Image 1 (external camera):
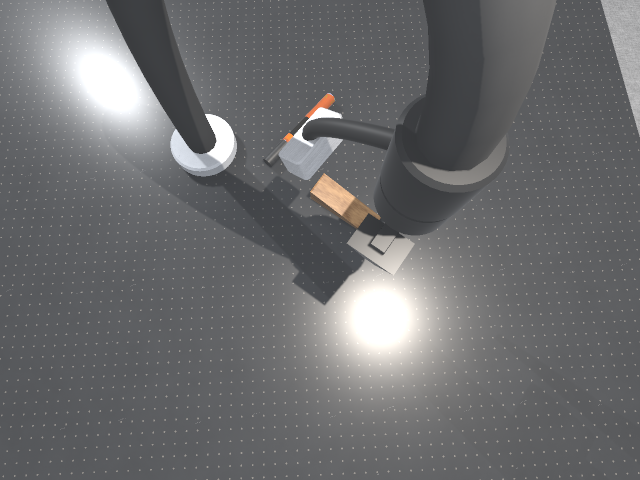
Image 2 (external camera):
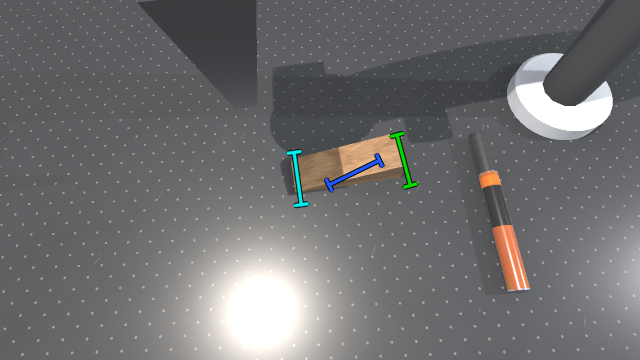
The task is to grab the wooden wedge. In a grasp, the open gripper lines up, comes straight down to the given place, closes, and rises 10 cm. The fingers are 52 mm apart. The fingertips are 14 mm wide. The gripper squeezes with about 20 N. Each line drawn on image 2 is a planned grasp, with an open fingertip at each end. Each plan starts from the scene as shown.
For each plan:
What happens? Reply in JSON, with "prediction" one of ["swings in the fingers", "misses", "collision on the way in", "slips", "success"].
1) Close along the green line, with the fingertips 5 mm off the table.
{"prediction": "success"}
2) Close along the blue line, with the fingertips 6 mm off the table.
{"prediction": "collision on the way in"}
